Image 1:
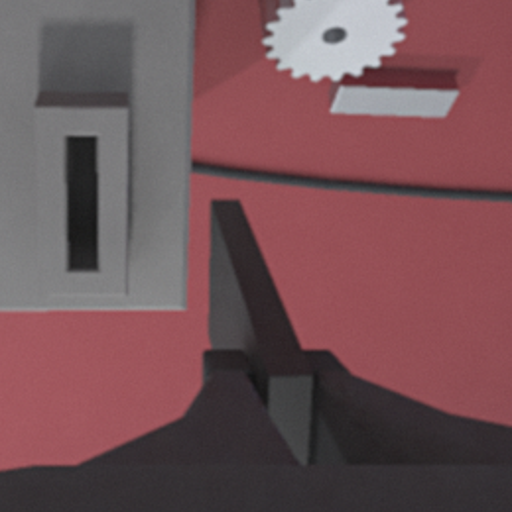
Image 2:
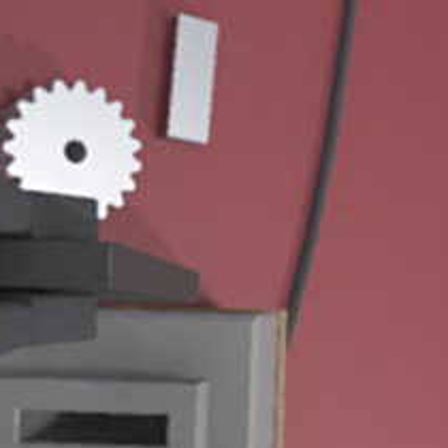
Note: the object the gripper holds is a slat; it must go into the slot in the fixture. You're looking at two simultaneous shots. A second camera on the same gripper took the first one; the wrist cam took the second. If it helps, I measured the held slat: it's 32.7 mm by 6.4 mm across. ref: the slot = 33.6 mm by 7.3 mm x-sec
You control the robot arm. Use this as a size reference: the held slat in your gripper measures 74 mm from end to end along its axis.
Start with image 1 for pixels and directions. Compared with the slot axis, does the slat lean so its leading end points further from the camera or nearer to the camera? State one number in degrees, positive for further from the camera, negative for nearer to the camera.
0

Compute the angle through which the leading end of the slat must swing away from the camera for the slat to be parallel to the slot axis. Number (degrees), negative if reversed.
0

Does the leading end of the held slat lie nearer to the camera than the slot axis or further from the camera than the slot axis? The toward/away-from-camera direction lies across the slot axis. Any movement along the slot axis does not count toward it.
Further

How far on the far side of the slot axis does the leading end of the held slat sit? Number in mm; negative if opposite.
12.1

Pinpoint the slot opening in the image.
[82, 205]

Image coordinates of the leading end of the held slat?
[223, 267]

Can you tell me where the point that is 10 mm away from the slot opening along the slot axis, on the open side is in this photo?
[80, 221]

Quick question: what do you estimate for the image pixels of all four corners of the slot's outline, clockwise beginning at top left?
[65, 136], [97, 136], [98, 270], [67, 270]

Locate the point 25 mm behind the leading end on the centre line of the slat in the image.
[239, 319]

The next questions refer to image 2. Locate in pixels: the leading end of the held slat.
[121, 286]

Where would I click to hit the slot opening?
[91, 428]

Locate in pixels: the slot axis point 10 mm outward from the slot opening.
[79, 433]

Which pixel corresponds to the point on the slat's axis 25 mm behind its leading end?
[89, 280]

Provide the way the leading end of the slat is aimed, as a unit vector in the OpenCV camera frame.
[0.04, 0.07, 1.00]

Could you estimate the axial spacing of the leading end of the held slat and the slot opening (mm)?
15.4

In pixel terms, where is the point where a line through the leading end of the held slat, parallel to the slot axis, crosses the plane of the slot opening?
[137, 288]

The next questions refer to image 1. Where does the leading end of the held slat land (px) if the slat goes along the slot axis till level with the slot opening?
[216, 240]
